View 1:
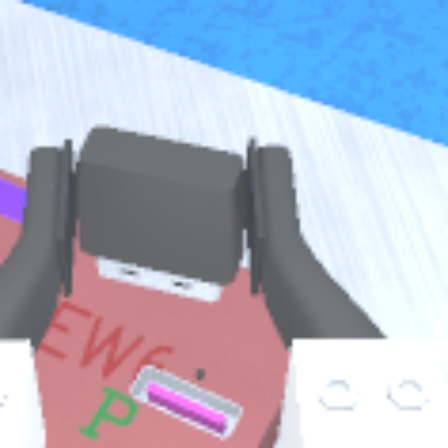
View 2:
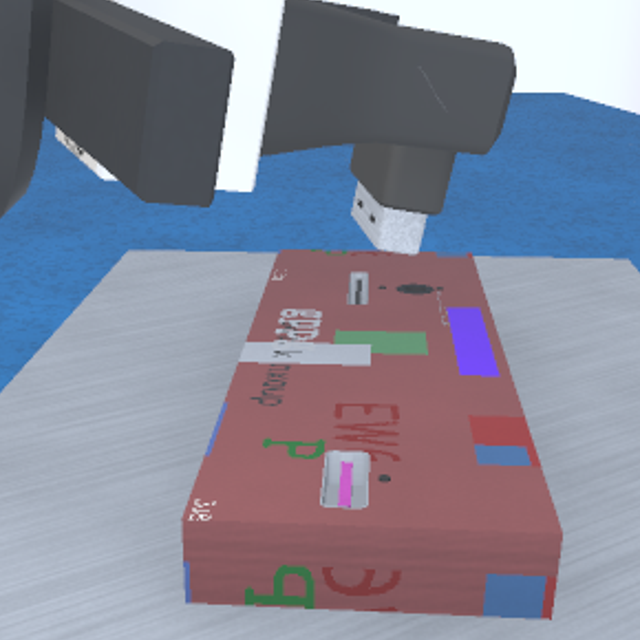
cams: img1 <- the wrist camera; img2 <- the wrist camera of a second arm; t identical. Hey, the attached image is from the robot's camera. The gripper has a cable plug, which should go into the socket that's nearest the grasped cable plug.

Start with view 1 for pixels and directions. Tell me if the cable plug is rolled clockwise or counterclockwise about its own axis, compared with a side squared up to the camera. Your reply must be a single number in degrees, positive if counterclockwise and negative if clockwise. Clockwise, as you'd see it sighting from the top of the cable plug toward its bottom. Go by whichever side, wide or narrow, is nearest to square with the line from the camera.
-17
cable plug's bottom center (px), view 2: (382, 234)
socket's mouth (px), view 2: (345, 478)
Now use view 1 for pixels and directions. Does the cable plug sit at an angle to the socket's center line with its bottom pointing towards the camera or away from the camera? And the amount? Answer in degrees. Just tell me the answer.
towards, 8°
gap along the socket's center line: 38.3 mm
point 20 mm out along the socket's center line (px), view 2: (349, 359)
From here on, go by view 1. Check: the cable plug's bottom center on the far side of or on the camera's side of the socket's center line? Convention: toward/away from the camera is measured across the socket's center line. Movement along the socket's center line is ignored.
far side
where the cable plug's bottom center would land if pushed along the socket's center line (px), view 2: (372, 470)
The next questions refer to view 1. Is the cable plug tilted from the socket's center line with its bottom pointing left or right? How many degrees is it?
left, 6°
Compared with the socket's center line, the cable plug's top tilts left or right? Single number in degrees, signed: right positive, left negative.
+6
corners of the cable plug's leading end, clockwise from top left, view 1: (108, 248), (226, 275), (216, 304), (96, 276)
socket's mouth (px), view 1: (185, 401)
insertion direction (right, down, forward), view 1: [0.09, 0.55, 0.83]
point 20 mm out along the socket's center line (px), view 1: (176, 354)
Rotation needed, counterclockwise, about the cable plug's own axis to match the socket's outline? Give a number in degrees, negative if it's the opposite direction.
-12
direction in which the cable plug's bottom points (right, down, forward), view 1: [0.00, 0.67, 0.74]
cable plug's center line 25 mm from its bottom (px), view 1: (160, 168)
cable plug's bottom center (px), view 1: (161, 276)
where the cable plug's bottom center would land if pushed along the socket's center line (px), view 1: (179, 376)
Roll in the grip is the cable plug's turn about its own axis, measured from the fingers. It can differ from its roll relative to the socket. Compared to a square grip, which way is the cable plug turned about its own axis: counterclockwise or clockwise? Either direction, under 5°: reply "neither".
clockwise
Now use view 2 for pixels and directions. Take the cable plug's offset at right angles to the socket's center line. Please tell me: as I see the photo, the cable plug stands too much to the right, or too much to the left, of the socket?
Too much to the right
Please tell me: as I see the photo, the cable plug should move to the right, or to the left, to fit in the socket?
To the left
